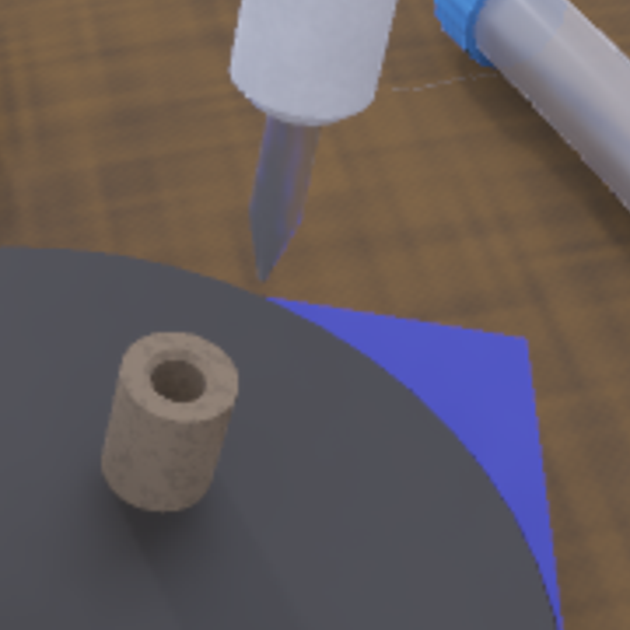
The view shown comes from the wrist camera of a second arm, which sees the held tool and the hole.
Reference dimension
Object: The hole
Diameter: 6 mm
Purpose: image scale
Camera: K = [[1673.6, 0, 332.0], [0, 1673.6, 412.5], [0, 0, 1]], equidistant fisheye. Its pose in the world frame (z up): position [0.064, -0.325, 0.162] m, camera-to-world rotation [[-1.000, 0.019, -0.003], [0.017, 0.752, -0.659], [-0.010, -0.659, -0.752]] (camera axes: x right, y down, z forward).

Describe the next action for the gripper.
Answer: Swing the held tool's rear end 4° to the right and 7° toward the viewer, pivoting on its tip. Move the held tool 5.4 mm to the left and 0.9 mm away from the viewer. Then push it straight in.
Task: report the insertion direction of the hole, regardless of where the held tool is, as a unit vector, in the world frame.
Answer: [0.24, 0.00, -0.97]
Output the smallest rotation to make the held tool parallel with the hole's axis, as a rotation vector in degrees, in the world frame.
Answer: [-8, -3, -2]
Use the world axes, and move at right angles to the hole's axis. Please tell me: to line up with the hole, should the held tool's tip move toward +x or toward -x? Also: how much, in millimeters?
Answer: +x, 5.0 mm
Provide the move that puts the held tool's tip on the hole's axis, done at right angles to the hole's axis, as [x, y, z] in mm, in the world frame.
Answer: [5.0, -1.7, 1.3]
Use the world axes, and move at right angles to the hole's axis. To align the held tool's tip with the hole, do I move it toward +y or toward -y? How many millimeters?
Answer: -y, 1.7 mm
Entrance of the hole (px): (180, 375)
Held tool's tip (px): (262, 279)
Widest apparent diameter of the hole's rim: 57 px
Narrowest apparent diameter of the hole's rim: 41 px
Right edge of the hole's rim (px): (207, 383)
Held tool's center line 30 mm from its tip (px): (317, 6)
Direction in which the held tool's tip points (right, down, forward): [-0.19, 0.75, 0.64]
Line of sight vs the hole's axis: 43°
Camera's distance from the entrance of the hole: 17.5 cm
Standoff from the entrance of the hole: 17.3 mm
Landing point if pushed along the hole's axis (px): (228, 395)
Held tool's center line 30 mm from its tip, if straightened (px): (334, 33)
